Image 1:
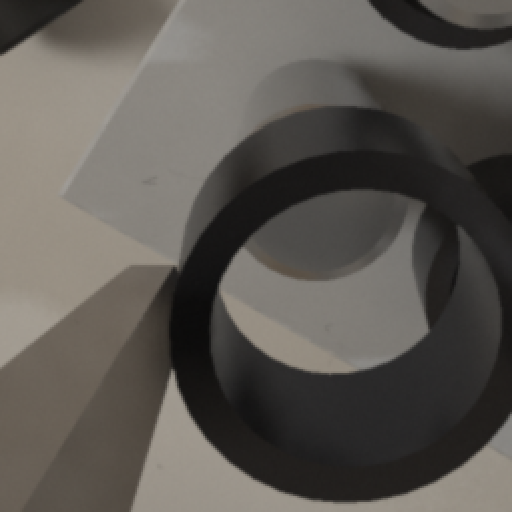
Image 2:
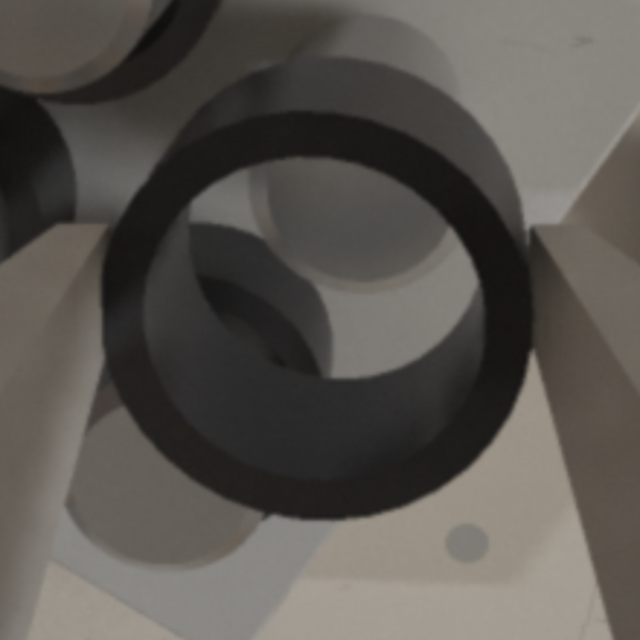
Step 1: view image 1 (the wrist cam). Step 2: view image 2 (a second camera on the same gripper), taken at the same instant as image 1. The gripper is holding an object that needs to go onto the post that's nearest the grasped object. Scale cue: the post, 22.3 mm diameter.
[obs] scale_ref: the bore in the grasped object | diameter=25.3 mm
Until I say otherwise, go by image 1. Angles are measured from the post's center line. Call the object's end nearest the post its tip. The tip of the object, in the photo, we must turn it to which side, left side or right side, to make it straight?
right

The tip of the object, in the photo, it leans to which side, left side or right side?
left

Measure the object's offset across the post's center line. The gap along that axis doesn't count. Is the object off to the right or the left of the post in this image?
The right

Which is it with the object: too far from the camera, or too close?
Too far from the camera, 1.2 mm.

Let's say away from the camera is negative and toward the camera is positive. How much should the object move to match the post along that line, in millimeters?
+1.2 mm

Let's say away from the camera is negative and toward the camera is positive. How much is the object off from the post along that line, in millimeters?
-1.2 mm
